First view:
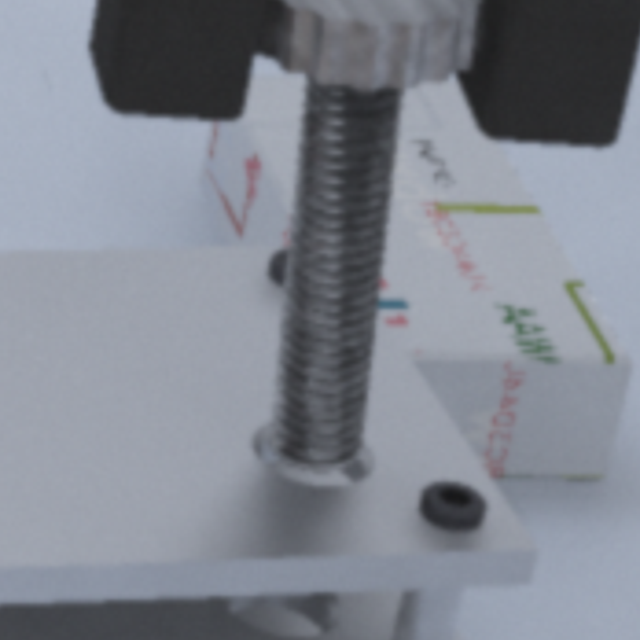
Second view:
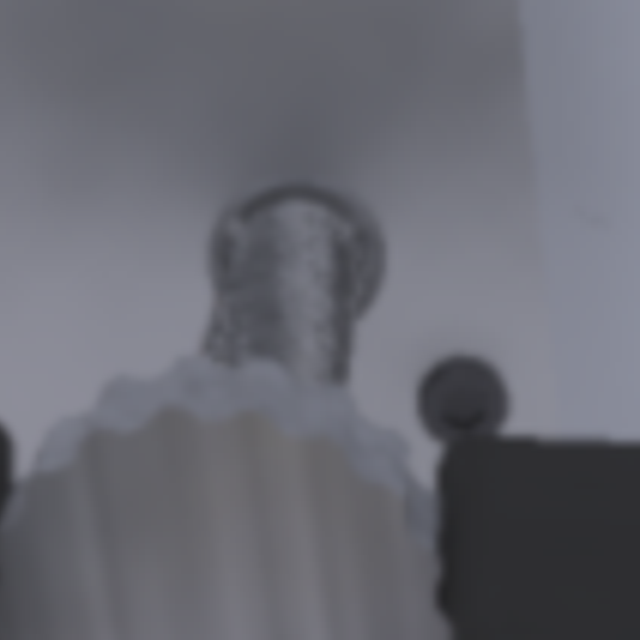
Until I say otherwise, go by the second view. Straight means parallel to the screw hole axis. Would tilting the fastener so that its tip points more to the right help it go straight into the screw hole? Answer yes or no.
no
